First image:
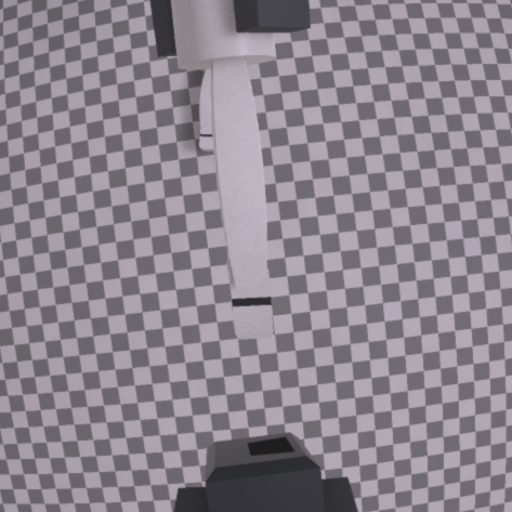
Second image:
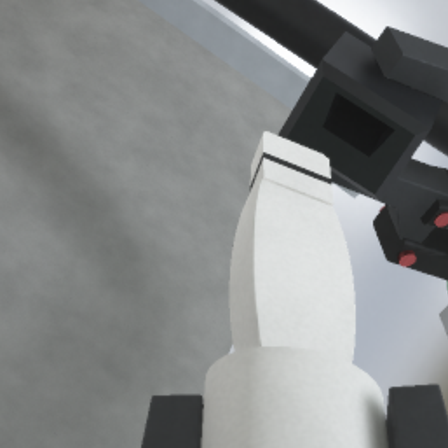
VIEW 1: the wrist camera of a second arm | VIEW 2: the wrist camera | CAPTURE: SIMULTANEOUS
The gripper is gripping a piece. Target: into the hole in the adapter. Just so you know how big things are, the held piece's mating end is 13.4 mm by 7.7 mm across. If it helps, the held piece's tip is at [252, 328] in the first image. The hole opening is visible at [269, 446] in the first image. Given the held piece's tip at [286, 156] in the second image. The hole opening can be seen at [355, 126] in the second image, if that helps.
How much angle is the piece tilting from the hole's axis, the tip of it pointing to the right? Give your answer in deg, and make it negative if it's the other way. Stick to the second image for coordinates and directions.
-20
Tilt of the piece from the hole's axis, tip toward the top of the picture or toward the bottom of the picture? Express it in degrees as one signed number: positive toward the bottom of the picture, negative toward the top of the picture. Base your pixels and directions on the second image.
-9
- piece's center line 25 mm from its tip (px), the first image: [241, 214]
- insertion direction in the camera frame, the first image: [0.12, 0.99, -0.02]
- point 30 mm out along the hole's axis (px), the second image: [314, 193]
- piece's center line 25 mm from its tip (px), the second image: [290, 247]
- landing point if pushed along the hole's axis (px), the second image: [322, 107]
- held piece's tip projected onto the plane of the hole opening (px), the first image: [264, 438]
